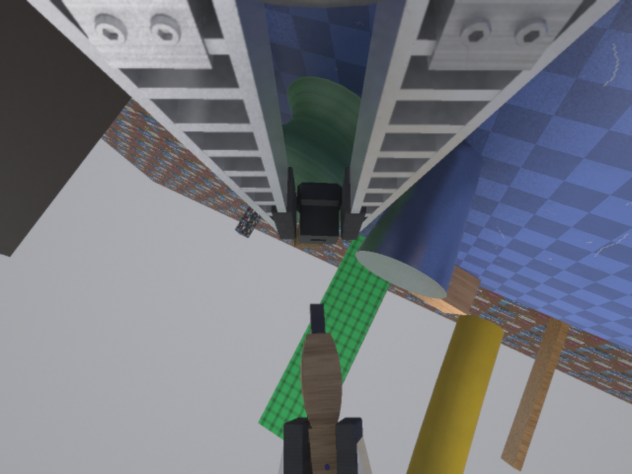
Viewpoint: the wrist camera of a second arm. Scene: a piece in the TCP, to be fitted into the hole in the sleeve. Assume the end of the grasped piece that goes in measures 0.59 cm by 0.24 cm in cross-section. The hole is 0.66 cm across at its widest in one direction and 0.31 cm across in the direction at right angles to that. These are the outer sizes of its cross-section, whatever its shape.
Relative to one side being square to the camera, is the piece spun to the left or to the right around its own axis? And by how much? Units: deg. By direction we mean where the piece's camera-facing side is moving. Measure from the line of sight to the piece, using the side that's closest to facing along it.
Can't tell exactly from this view: probably between 17° left and 17° right. A closer look or another angle would help.

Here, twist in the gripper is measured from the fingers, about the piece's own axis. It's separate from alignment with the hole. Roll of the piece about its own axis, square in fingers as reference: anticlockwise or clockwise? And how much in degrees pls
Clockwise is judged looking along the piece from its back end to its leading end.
Hard to tell from this view: probably between 35° clockwise and 1° clockwise. A closer look or another angle would help.

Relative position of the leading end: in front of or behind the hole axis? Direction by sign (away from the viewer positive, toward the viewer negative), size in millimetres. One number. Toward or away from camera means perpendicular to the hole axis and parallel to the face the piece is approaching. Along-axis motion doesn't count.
6.1

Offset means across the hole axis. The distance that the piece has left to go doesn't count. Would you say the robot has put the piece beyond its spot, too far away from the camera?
Yes

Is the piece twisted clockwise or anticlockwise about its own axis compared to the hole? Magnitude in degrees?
Hard to tell from this view: probably between 31° clockwise and 3° anticlockwise. A closer look or another angle would help.
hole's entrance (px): [318, 240]
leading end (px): [316, 304]
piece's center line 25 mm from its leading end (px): [320, 366]
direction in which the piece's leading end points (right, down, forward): [-0.06, -0.95, 0.31]

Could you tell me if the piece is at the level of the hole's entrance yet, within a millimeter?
no
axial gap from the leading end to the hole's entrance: 26.5 mm
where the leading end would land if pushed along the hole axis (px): [317, 243]
